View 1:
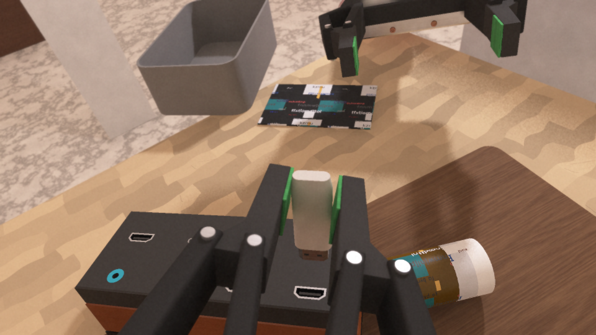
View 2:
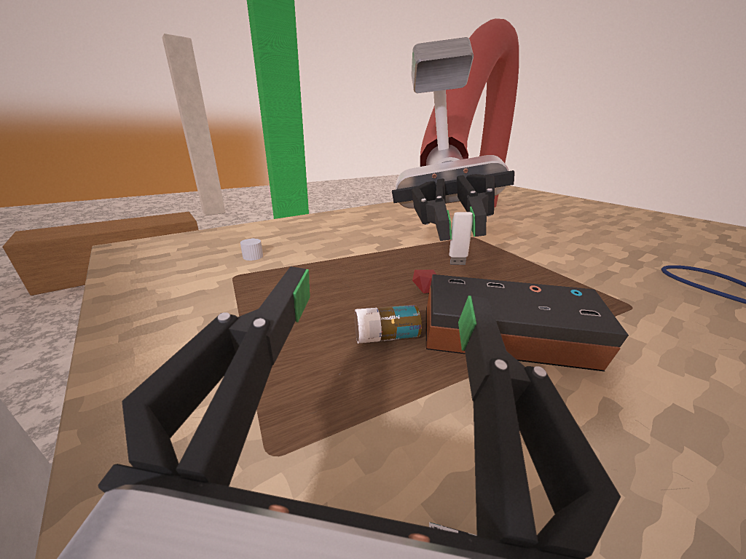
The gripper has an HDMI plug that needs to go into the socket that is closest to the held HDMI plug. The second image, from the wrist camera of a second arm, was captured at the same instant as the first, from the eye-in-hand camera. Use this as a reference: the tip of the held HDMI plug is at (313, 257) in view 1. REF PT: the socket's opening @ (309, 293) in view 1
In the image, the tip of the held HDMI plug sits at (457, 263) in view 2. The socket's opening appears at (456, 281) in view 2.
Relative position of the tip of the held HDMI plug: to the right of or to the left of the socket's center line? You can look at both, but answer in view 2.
left

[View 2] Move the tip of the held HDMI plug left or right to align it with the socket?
right

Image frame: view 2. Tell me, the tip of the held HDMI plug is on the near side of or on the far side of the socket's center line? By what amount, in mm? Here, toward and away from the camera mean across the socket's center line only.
near side, 4.8 mm

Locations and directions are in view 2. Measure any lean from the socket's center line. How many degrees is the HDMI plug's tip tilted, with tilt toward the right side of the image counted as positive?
4°

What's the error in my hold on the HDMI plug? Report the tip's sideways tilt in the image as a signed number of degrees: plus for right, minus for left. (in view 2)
4°
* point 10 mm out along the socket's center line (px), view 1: (307, 281)
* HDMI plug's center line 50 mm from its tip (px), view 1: (311, 176)
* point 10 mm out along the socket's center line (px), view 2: (458, 273)
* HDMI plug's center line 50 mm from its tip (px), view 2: (463, 214)
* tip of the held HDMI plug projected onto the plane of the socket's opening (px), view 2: (453, 283)
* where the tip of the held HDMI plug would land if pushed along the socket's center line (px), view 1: (317, 286)

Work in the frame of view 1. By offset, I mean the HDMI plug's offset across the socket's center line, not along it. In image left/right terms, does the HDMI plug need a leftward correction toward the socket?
Yes

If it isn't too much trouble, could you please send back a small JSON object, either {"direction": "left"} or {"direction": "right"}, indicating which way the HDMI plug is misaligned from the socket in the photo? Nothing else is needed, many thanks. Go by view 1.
{"direction": "right"}
